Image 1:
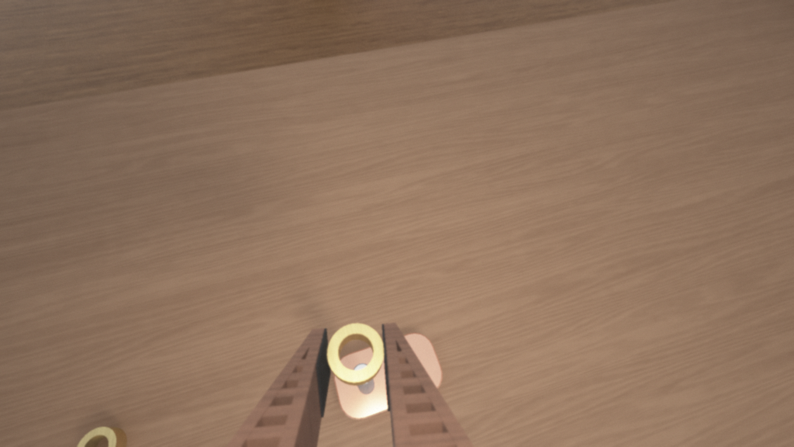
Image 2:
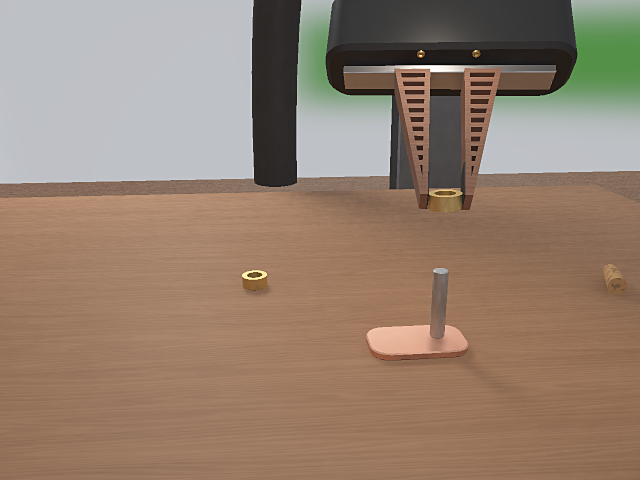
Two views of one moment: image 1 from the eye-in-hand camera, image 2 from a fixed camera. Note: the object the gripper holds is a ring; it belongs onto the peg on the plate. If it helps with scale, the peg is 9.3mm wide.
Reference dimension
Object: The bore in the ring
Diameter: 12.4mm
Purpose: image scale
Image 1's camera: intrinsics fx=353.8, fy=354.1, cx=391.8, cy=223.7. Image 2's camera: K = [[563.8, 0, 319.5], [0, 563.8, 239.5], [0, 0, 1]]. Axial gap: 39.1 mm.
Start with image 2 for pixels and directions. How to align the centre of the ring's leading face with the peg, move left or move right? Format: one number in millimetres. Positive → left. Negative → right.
0.0

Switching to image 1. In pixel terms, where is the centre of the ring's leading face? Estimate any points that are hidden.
(356, 356)

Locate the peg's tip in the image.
(362, 373)

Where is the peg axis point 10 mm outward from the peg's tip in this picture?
(361, 370)

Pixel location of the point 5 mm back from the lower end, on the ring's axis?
(356, 354)

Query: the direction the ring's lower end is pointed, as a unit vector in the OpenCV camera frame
[-0.06, 0.52, 0.85]

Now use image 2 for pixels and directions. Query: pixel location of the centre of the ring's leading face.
(445, 208)

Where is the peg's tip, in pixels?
(441, 270)

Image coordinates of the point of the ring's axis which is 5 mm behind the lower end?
(445, 200)

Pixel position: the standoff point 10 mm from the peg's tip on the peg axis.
(442, 254)

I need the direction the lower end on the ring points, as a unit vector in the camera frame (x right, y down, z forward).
[0.05, 0.95, 0.31]

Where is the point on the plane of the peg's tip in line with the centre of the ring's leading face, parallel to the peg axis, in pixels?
(441, 270)

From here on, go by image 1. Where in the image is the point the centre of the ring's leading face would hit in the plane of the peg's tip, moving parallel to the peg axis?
(362, 373)

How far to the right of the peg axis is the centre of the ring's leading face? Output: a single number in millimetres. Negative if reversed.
0.0
